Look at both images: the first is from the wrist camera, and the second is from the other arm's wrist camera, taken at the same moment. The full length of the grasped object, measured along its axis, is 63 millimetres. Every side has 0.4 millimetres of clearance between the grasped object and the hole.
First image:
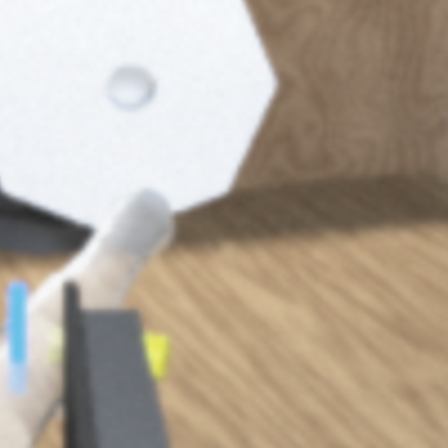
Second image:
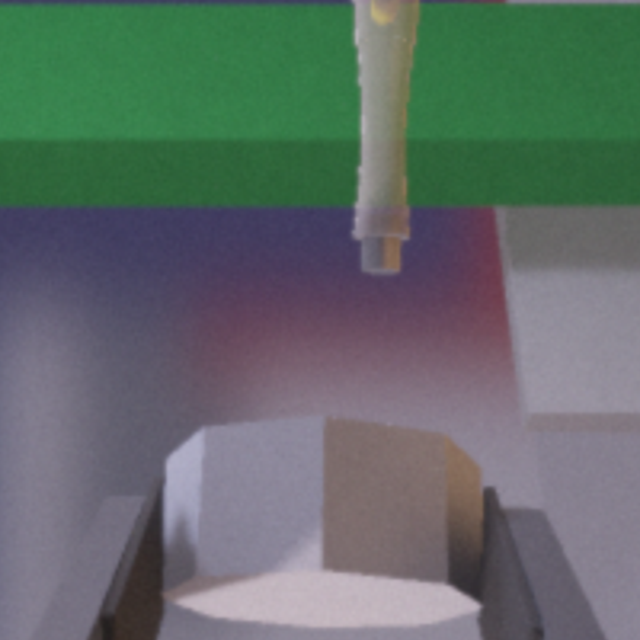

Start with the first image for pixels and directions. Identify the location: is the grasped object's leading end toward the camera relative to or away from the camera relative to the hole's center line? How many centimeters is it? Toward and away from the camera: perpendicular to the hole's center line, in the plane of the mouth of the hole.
Away, 0.7 cm

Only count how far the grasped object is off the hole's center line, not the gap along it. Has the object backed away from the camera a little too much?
Yes

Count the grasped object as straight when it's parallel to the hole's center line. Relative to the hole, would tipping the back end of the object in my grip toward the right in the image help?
Yes

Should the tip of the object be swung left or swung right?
It should be swung left.

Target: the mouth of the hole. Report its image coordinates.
[131, 88]

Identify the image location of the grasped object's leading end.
[148, 210]

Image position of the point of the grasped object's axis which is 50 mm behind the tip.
[28, 378]

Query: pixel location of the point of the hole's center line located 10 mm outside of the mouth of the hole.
[136, 109]

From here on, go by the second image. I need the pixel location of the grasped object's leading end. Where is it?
[380, 271]

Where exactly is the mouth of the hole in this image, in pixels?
[327, 467]

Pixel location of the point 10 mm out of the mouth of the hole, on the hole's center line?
[328, 396]

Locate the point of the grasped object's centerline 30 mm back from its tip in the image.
[385, 64]

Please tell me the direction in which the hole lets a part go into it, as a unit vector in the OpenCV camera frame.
[-0.04, 0.92, -0.38]

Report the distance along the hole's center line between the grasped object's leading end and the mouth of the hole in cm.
2.9 cm

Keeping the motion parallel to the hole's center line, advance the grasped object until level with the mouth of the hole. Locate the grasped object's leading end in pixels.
[380, 469]

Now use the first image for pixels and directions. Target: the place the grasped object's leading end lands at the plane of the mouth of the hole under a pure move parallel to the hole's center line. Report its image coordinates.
[132, 140]

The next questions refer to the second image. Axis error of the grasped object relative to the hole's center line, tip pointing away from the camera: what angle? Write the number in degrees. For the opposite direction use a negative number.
16.7

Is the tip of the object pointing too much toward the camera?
No
